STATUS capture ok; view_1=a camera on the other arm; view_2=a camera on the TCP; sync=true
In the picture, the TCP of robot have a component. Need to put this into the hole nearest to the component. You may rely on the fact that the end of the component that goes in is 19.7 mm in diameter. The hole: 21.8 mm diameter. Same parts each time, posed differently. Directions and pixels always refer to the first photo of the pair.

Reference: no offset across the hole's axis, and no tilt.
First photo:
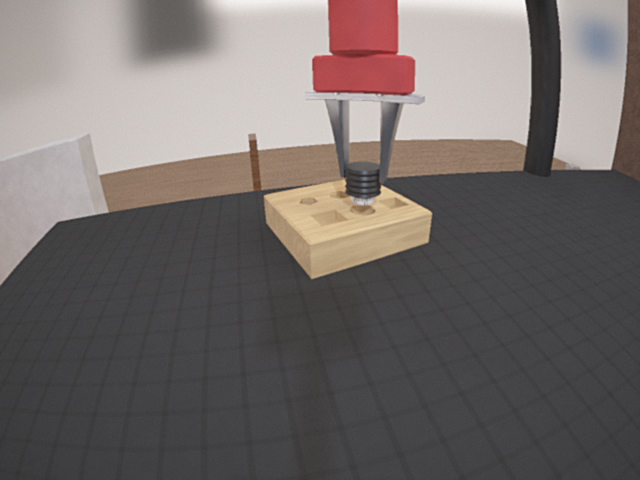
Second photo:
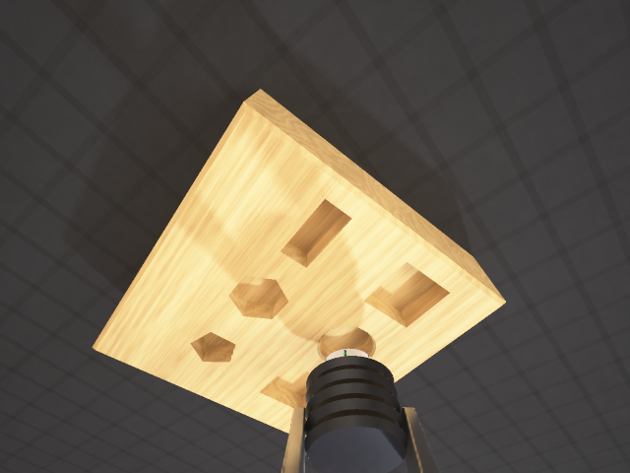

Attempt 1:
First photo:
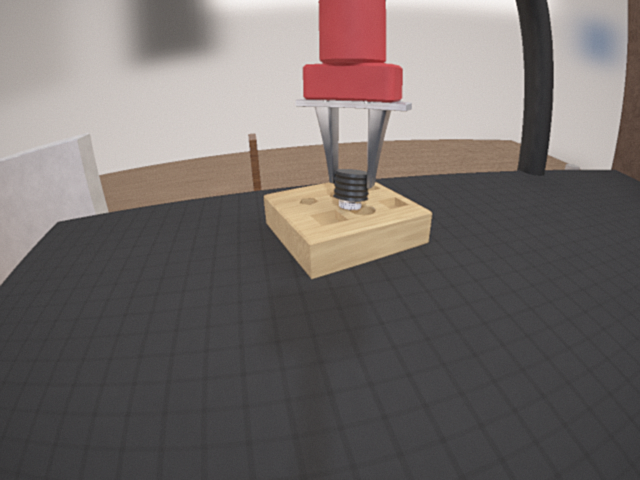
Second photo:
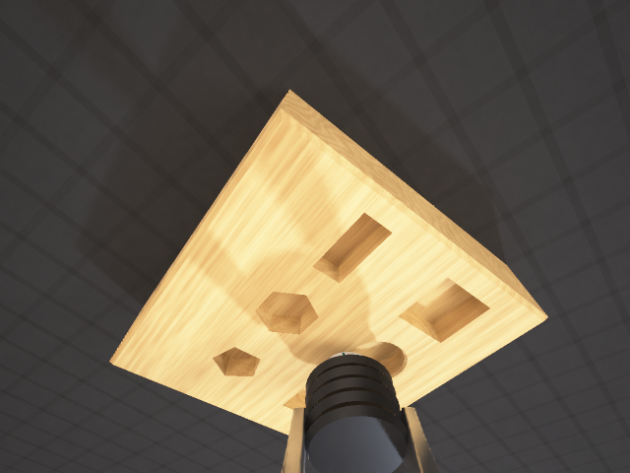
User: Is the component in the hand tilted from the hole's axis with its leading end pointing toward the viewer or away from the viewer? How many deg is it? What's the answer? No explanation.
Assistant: 9 deg toward
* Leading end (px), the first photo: [349, 206]
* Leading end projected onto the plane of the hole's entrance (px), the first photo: [349, 208]

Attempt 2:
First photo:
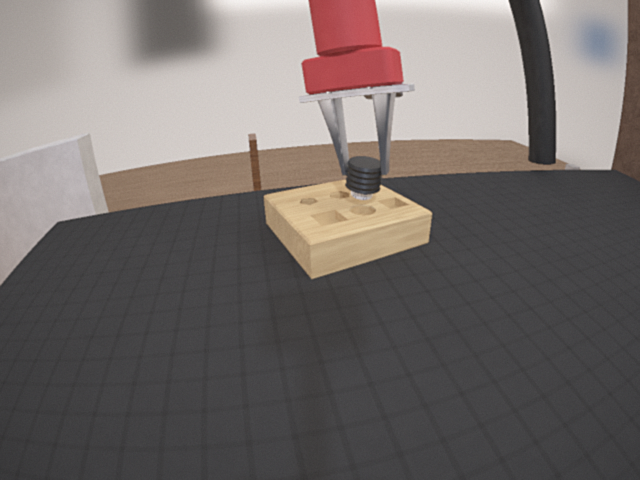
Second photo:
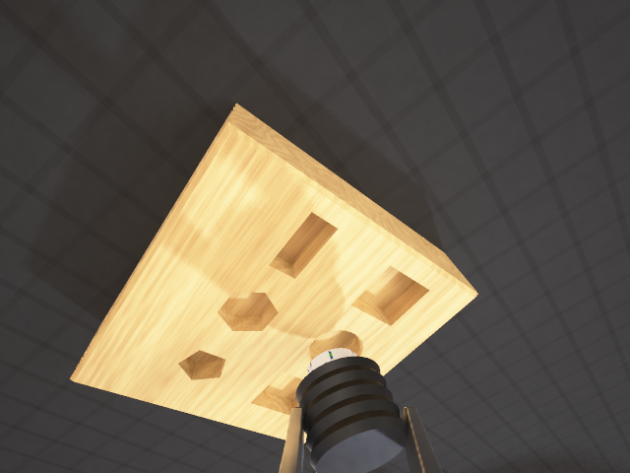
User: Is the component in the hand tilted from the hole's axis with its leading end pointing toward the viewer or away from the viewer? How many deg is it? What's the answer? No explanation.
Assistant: 6 deg away
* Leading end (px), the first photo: [361, 194]
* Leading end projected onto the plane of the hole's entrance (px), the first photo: [361, 206]

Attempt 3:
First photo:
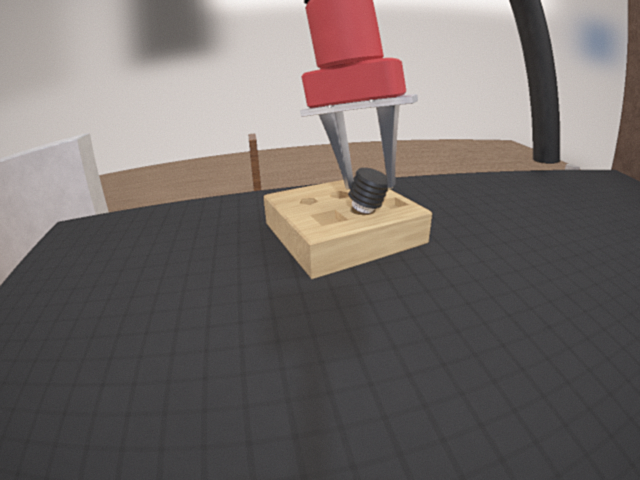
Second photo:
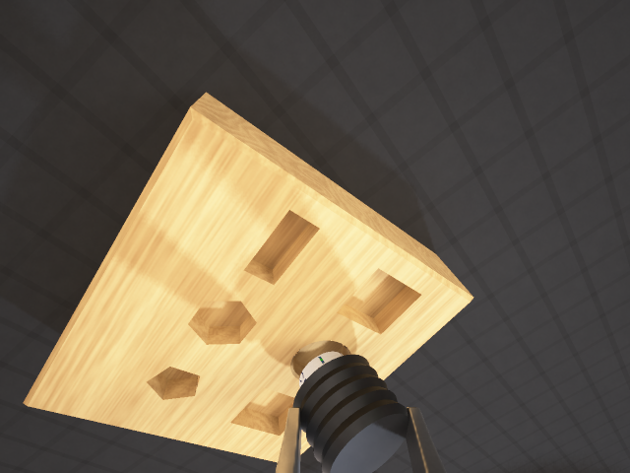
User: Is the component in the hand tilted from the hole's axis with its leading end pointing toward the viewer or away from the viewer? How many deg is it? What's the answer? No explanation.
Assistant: 6 deg away
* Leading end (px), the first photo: [362, 206]
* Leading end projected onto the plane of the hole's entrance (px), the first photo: [362, 210]
